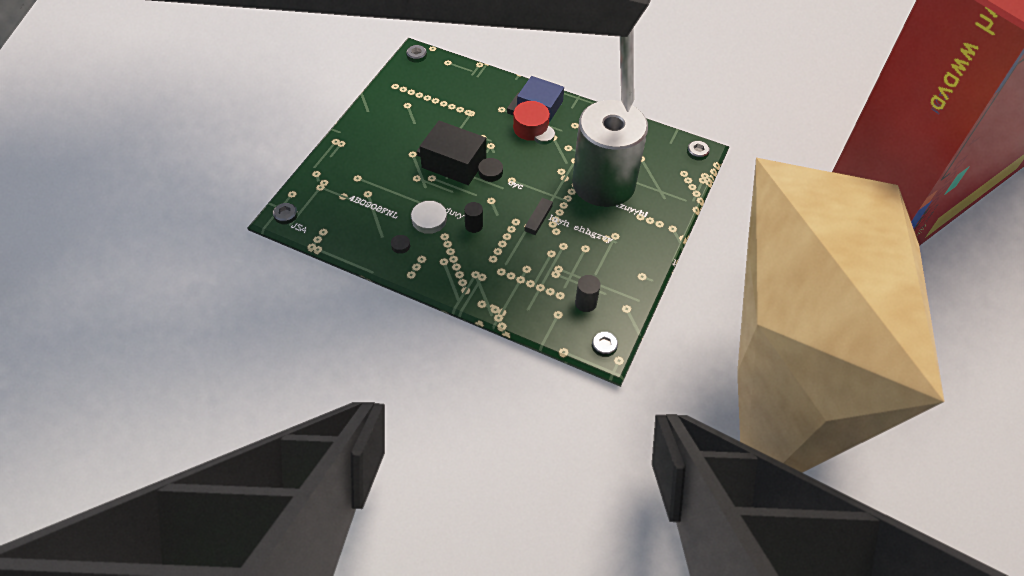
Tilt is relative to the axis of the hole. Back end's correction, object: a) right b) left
a

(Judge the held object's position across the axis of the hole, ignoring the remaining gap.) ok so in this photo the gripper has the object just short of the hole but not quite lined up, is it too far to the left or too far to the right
too far to the right

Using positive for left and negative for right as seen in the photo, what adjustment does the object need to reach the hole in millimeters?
+2 mm

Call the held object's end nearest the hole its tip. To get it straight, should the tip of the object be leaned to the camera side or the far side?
Lean it 11° to the camera side.

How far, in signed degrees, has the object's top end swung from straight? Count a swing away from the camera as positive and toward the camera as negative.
-11°
